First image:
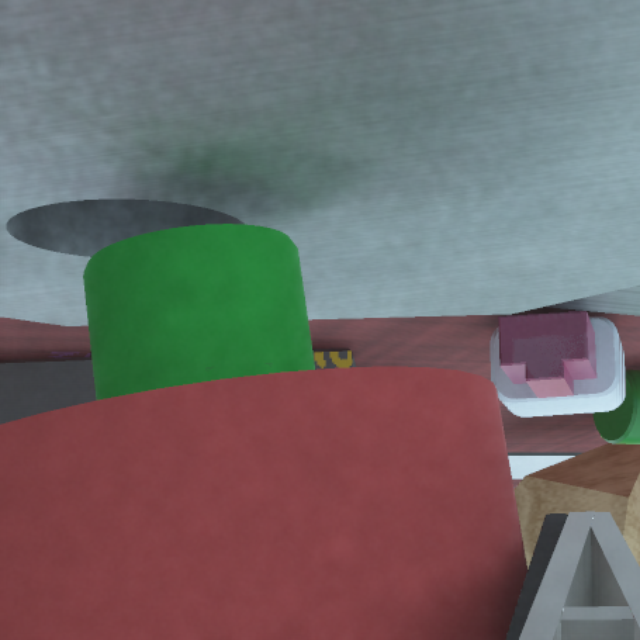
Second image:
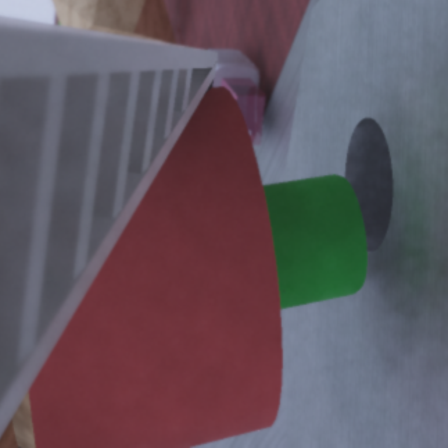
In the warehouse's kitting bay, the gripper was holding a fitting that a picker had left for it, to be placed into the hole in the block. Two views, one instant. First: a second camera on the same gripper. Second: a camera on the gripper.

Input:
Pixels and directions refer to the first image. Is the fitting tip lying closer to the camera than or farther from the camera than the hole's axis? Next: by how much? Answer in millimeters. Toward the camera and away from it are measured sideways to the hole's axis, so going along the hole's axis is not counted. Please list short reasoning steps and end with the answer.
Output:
The first image: tip at (192, 255), hole at (130, 231)
The second image: tip at (348, 232), hole at (367, 184)
Let g be the gap along the axis, d the offset away from the first image's camera, and s the offset to the right in the first image
s ≈ 4.2 mm
In the first image it looks 1.6 mm out along the axis: 0.96 g + 0.26 d = 1.6
In the second image it looks 5.8 mm across the axis (down is positive): -0.65 d + 0.76 s = 5.8
Solving: g = 2.8 mm, d = -4.0 mm
Answer: closer, 4.0 mm

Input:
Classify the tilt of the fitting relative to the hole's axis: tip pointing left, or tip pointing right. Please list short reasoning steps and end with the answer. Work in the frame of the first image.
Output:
Tip at (192, 255)
20 mm back along its center line: (227, 537)
If it were straight, that would be at (187, 542)
The difference has a component of 39.8 px right
At about 15.62 px/mm, that's 39.8 / 15.62 = 2.5 mm
Its rear end leans asin(2.5 / 20) = 7° that way, so its tip points left
Answer: left
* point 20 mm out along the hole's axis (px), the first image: (123, 510)
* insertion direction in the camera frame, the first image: [-0.07, -0.96, 0.25]
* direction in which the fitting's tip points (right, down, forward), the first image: [-0.20, -0.95, 0.24]
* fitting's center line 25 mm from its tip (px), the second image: (134, 271)
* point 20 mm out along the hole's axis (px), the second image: (204, 188)
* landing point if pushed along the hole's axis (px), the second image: (369, 231)
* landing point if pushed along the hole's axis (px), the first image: (192, 217)

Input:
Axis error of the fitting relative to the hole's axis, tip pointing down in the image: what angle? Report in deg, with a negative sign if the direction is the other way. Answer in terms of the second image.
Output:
-7

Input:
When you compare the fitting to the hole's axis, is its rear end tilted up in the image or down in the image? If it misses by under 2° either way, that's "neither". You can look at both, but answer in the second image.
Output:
down
